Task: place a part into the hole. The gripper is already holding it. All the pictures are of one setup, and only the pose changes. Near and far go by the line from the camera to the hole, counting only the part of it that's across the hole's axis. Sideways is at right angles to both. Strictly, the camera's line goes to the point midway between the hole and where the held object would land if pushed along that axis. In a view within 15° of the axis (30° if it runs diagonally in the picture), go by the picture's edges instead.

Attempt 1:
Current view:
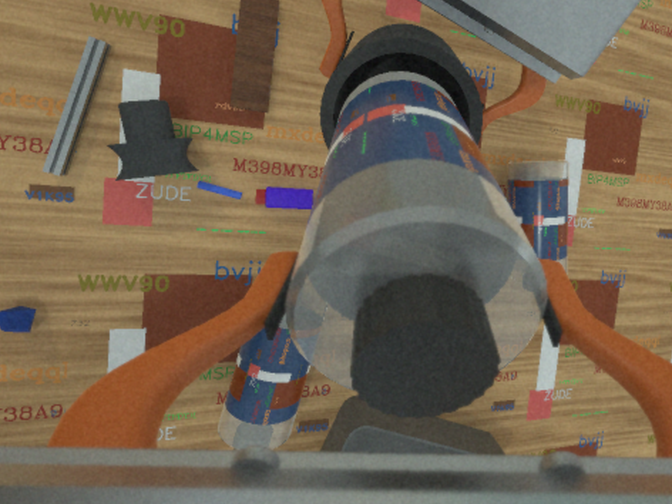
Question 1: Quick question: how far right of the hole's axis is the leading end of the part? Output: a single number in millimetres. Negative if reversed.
-0.8
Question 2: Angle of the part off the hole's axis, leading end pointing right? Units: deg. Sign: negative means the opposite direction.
-3

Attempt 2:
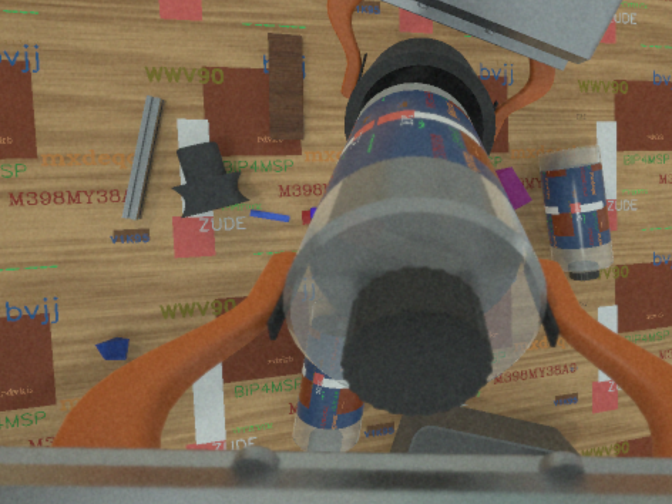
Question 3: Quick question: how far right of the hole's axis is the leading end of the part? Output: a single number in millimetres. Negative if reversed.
-2.7
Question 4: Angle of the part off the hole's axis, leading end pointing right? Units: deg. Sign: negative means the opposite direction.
-2

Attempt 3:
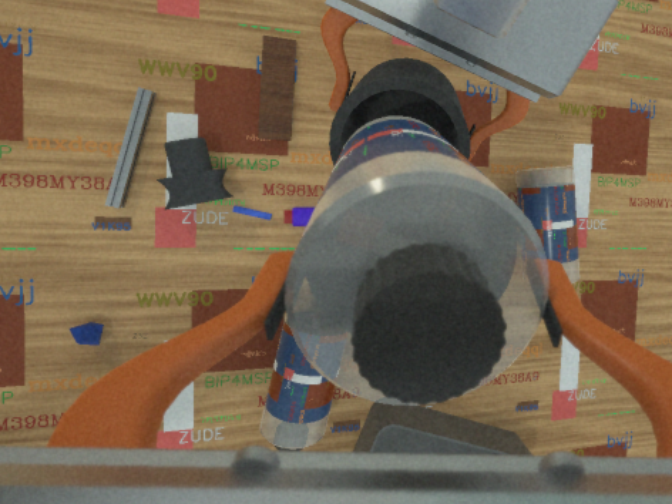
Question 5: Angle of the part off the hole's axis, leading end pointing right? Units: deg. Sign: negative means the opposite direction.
-5

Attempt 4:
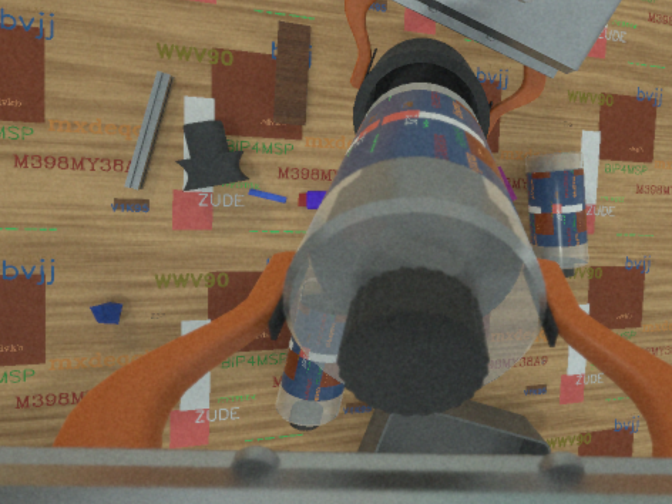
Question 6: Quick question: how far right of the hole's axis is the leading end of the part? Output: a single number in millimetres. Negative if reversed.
0.0
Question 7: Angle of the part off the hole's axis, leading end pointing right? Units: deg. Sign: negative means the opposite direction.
0

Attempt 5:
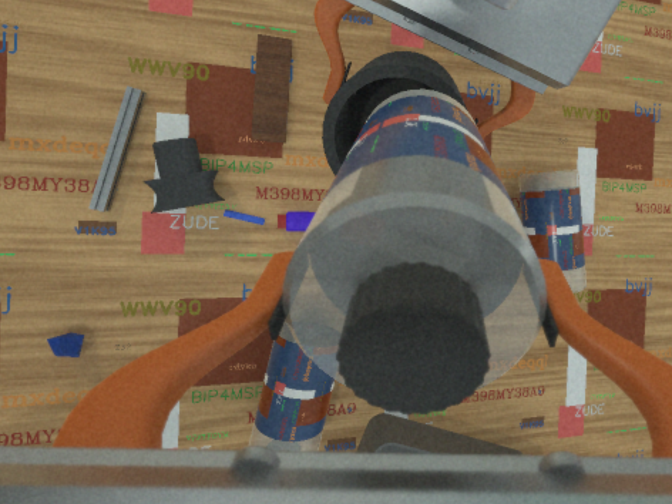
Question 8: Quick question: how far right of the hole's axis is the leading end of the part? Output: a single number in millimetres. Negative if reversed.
11.2
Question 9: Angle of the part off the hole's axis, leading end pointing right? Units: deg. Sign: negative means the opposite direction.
0

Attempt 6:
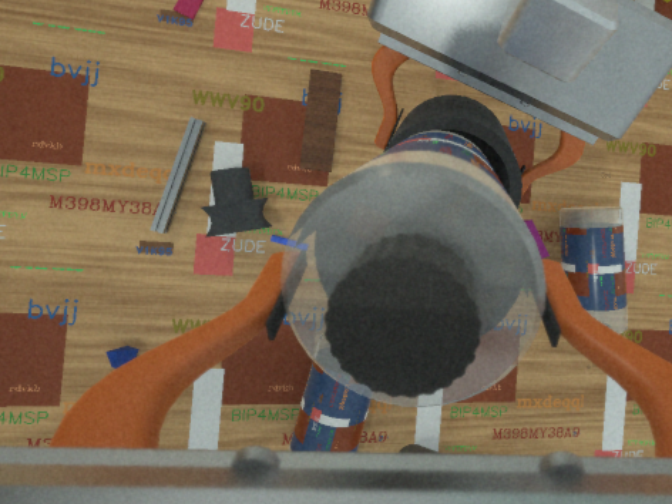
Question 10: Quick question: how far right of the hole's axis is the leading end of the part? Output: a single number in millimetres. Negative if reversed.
-5.5

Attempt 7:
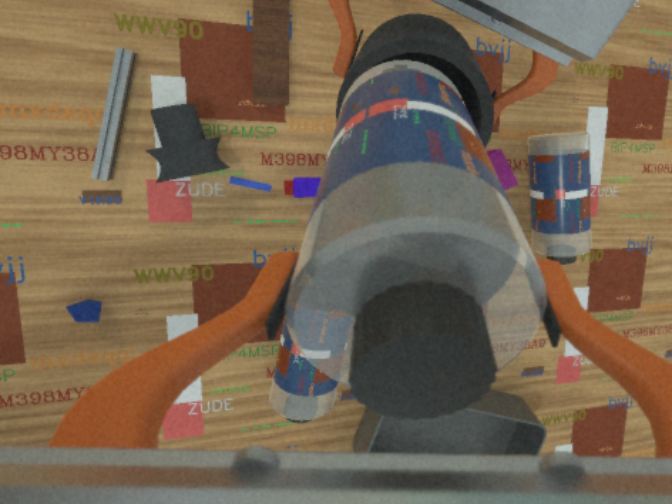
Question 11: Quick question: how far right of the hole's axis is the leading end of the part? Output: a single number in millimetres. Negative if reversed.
-5.4
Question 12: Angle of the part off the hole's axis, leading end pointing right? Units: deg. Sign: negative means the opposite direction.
-4

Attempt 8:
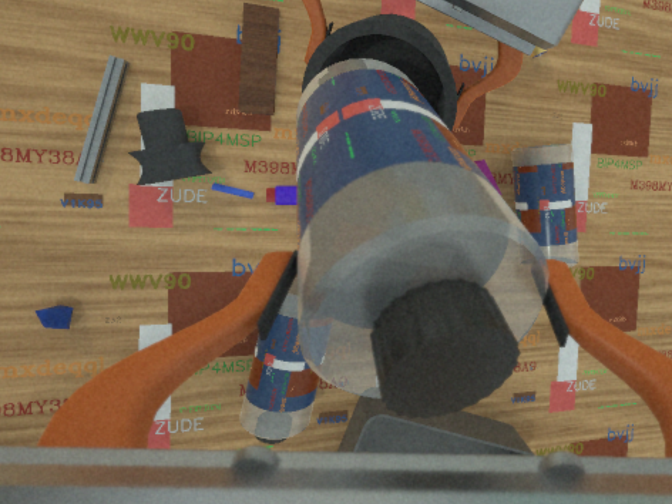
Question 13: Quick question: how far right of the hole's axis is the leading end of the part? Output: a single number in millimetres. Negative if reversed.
-3.7
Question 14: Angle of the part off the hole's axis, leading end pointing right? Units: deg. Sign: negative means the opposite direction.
-17
